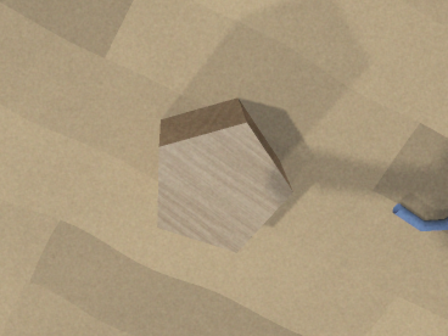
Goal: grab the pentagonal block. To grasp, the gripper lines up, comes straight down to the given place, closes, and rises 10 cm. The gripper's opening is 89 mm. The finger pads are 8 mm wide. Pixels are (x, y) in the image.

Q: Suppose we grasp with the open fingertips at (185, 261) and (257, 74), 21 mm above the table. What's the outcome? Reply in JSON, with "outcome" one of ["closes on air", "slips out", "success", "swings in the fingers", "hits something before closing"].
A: {"outcome": "success"}
